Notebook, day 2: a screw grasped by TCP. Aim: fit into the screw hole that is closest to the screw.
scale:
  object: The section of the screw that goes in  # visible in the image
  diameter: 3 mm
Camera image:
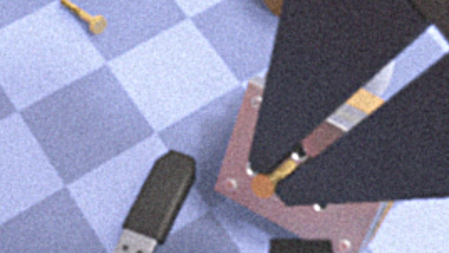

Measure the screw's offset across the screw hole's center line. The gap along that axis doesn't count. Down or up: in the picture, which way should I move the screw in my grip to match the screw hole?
up
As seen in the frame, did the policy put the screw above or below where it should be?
Below
